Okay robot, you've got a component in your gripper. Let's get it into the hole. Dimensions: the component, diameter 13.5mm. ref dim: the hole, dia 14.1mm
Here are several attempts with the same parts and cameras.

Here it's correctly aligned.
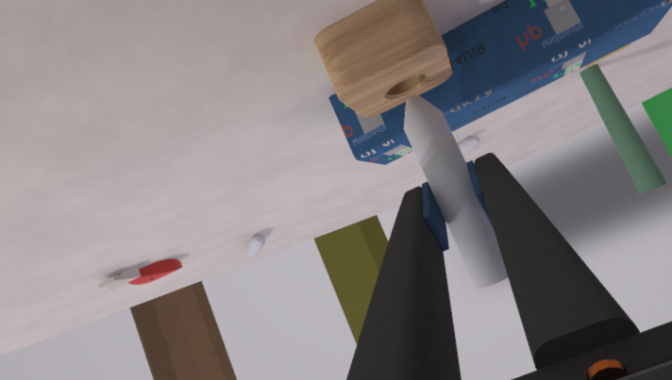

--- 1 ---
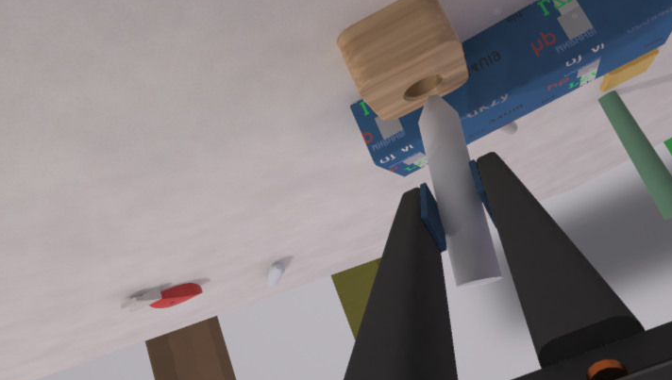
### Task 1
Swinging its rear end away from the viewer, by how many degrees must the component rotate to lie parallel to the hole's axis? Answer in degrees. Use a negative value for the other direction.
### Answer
9

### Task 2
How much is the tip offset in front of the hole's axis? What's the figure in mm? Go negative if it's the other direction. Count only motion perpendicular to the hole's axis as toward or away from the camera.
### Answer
-1.8
